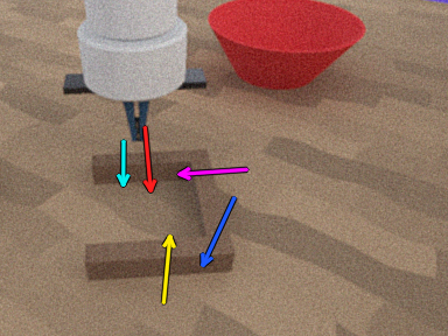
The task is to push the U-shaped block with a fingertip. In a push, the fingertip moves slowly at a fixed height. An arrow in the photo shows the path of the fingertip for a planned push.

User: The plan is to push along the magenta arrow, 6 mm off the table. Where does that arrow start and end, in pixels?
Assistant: From (246, 169) to (179, 174)

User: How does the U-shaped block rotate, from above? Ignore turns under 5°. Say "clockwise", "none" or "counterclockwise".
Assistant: counterclockwise
